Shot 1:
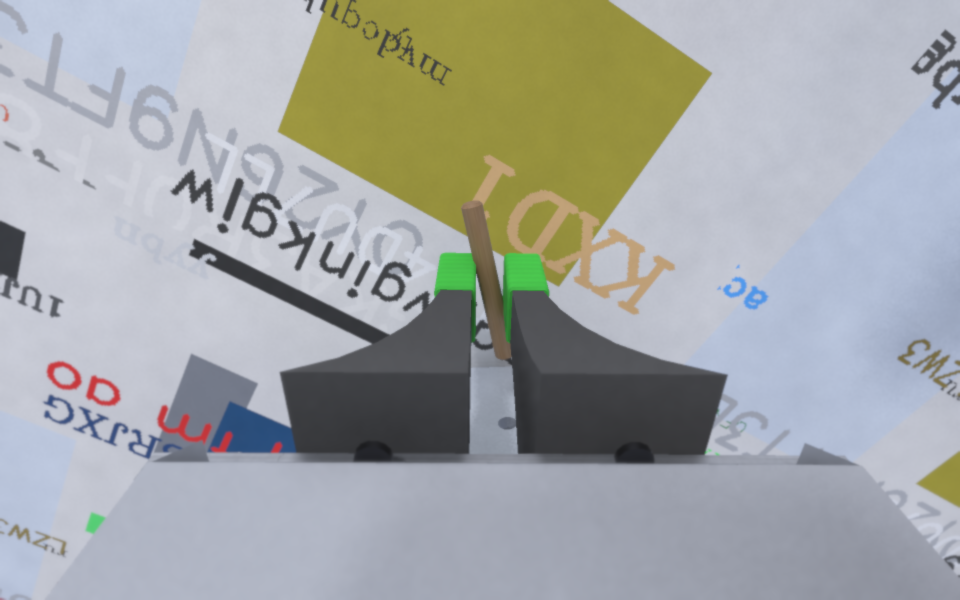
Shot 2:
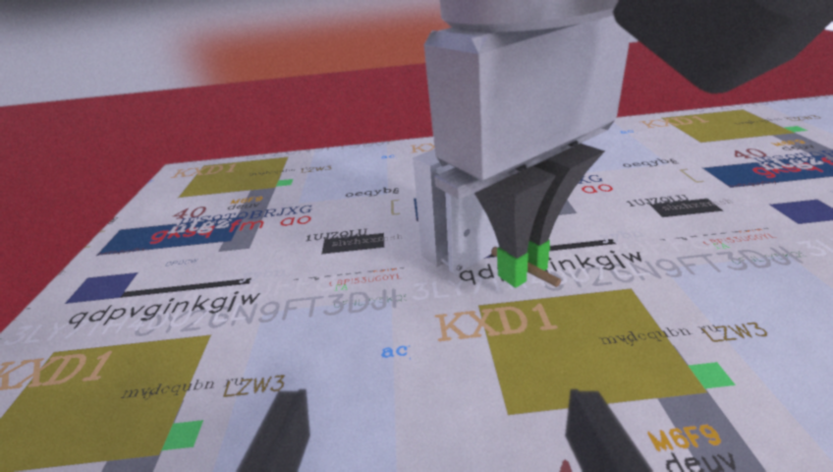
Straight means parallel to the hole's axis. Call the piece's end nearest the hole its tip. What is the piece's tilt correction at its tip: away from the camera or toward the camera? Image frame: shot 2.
The tip needs 9° away from the camera.
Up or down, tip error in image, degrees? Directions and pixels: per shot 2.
Down 4°
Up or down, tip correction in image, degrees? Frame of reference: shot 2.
Up 4°
